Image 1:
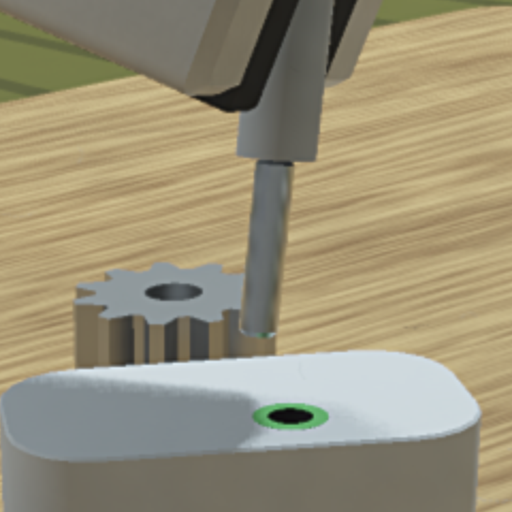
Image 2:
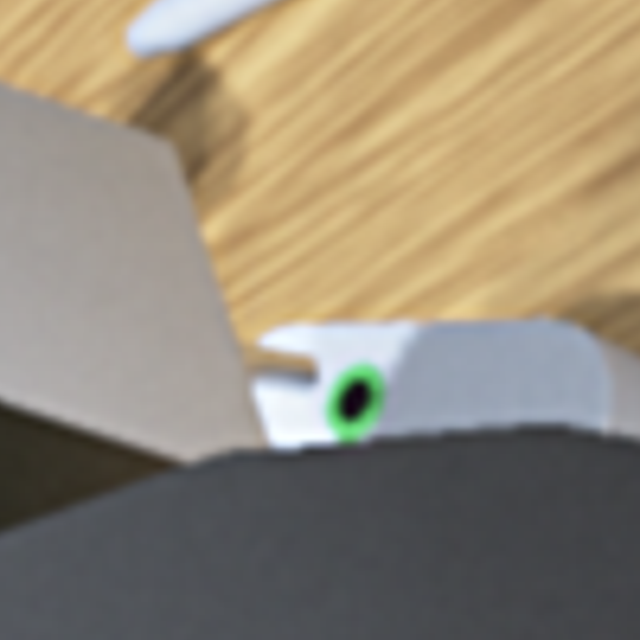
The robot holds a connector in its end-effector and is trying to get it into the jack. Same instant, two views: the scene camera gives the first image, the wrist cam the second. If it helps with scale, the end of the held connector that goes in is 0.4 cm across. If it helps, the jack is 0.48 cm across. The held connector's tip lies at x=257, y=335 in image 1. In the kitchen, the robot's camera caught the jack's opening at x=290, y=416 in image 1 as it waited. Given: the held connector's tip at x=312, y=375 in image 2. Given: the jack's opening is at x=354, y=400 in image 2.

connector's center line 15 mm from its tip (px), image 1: x=272, y=188
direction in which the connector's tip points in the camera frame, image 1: [-0.06, 0.97, 0.24]
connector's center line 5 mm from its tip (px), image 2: x=267, y=367
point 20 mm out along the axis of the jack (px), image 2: x=200, y=333
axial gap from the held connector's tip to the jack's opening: 9 mm
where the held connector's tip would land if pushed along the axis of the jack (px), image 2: x=379, y=405
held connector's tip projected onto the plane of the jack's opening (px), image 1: x=256, y=417
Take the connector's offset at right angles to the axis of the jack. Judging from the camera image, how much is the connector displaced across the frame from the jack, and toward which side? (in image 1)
3 mm toward the left
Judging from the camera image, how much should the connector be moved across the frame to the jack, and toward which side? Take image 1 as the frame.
3 mm toward the right
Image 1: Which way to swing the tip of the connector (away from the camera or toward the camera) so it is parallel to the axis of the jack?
away
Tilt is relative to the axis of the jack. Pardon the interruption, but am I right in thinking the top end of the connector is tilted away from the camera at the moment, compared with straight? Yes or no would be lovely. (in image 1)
Yes
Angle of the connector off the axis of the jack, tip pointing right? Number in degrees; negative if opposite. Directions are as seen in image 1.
-5
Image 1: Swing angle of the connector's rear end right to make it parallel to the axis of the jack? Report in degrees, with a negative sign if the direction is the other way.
-5
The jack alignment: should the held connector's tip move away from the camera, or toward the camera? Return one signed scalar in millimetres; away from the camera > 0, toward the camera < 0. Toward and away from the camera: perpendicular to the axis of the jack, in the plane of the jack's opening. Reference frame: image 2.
3
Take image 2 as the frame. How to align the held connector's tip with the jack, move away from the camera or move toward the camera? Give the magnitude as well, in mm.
3 mm away
